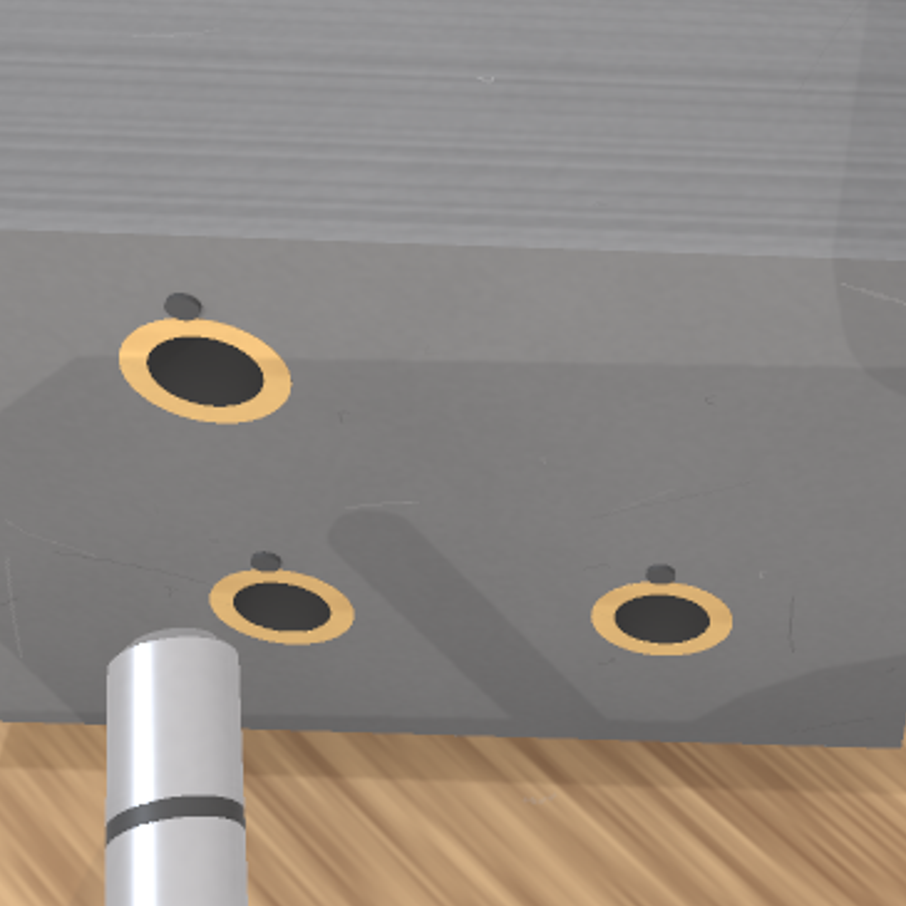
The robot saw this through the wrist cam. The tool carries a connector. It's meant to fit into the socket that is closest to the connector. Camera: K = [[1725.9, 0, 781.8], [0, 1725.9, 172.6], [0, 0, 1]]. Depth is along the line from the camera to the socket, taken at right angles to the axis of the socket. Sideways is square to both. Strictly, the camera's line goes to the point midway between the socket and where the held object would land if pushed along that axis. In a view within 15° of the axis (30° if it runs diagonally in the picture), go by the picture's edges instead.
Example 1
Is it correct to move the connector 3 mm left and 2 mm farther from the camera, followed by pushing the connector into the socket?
Not yet. Tilt the connector's tail end 15° left, pivoting on its tip. Then make that move, and push it straight in.
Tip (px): (173,647)
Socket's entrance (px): (205,372)
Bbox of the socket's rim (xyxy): [147, 335, 264, 406]
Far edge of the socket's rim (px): (196,403)
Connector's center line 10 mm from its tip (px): (176,841)
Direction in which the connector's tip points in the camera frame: [-0.22, -0.77, 0.59]
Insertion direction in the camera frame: [0.01, -0.71, 0.70]
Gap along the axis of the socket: 18 mm
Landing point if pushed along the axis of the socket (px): (255,365)
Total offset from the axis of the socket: 3 mm
